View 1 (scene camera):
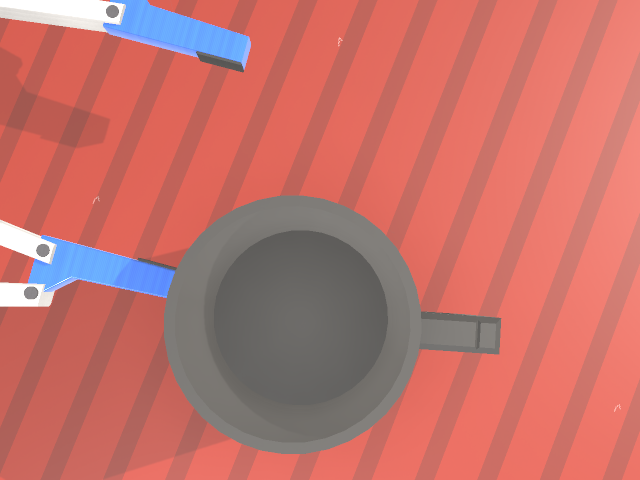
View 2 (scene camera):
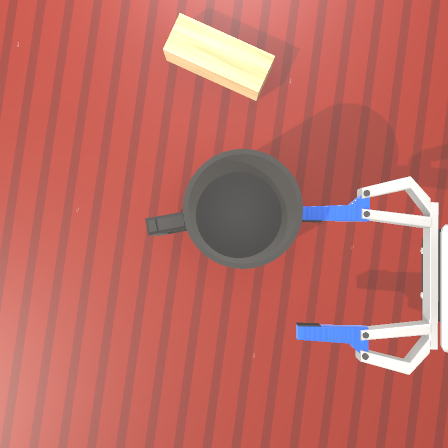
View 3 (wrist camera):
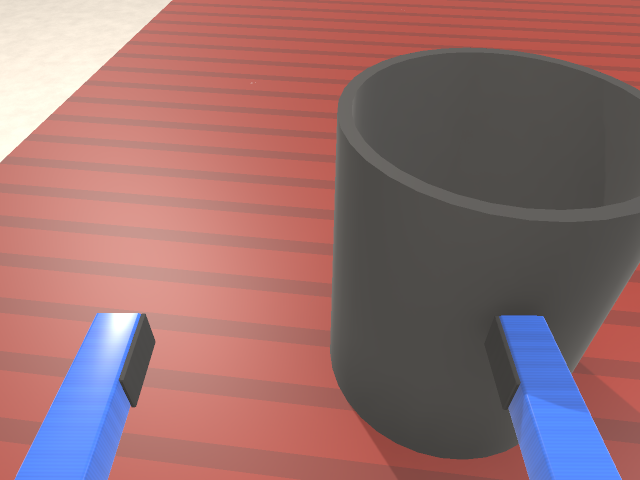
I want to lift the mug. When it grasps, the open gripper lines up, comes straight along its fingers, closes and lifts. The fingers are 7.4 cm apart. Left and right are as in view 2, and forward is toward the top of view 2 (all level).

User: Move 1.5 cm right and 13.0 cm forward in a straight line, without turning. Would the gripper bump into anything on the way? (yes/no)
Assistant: no
